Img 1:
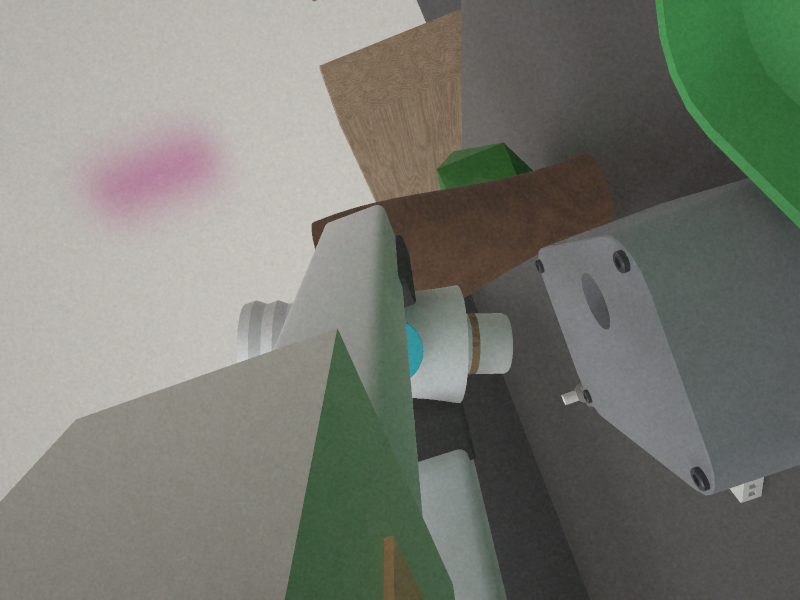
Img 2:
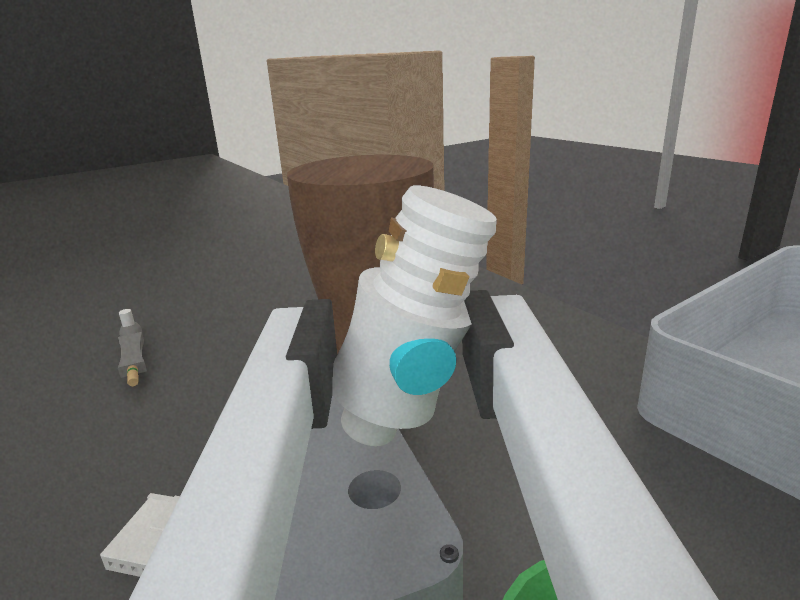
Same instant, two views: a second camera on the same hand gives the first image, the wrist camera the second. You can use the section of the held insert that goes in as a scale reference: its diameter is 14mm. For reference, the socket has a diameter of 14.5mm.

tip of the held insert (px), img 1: (504,343)
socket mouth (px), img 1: (595,301)
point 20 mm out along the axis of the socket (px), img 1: (515,330)
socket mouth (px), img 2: (374,488)
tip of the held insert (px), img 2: (367,427)
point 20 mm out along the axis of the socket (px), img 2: (369,429)
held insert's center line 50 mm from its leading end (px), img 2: (437,244)
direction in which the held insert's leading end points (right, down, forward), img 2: [-0.32, 0.87, 0.39]
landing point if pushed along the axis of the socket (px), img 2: (373,499)
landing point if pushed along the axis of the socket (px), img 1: (602,307)

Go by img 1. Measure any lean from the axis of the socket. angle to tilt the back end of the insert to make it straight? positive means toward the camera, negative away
-10°

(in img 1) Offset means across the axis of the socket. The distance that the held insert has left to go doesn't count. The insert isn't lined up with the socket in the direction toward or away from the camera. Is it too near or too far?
Too near

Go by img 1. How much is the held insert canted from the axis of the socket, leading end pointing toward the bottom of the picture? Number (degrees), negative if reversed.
19
